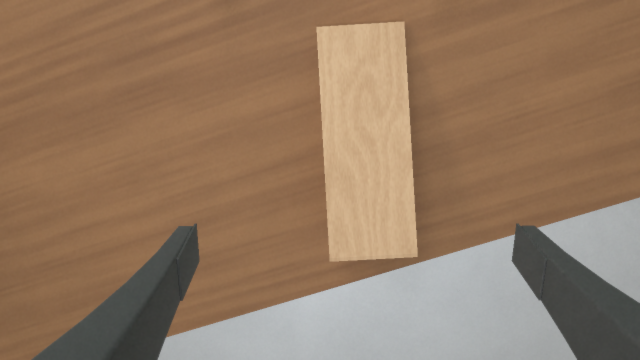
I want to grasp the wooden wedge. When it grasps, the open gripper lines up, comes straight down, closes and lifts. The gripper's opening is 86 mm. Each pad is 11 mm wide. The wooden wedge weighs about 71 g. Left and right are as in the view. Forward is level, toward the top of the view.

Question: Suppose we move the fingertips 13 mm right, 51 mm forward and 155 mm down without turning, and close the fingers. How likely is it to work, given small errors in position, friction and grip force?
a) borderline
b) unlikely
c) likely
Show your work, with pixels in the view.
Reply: Open fingertips: [278, 15] and [450, 15]
Their height above the table: 7 mm
Way in: clear.
Between the pads: nothing. They close 3 mm short of it.
Answer: b
